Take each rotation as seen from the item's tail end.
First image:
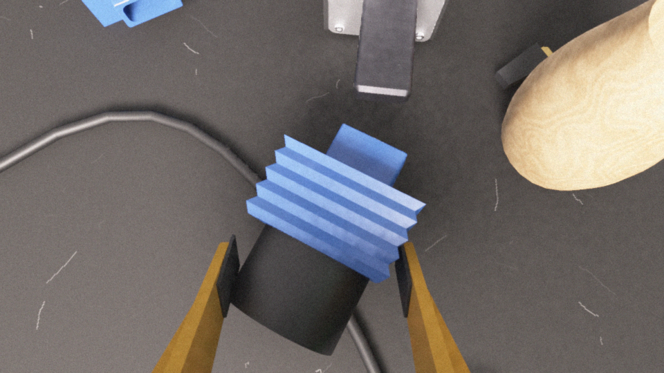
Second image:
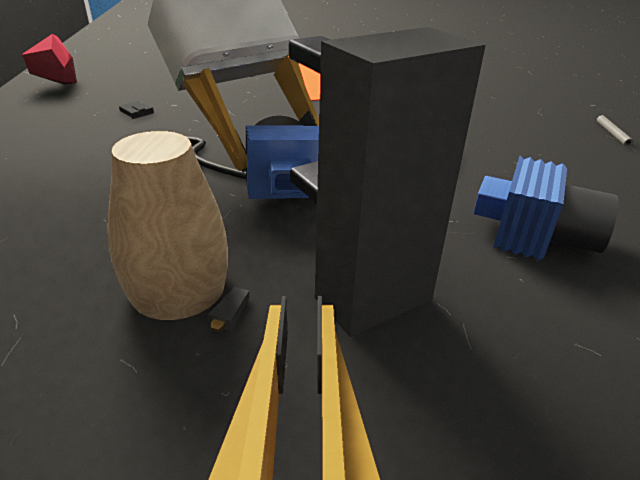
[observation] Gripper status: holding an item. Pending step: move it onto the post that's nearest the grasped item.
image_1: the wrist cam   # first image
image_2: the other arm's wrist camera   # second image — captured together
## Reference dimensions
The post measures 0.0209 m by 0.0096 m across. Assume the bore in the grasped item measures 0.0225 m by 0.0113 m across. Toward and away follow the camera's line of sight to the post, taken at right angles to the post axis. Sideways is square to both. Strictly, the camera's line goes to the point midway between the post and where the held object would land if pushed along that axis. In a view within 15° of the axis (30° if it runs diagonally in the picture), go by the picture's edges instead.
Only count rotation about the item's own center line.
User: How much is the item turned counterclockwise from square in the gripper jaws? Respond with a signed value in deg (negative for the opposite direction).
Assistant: 4
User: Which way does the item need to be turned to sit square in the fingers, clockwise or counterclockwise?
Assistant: clockwise
